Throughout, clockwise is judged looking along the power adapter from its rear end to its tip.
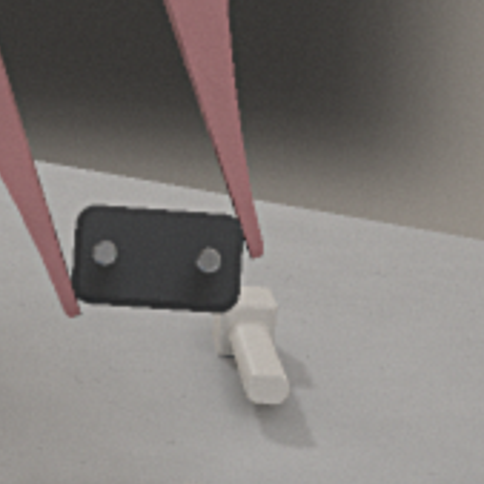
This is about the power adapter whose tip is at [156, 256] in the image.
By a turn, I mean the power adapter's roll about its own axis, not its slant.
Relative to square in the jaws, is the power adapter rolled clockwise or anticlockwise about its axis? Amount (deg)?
22° anticlockwise
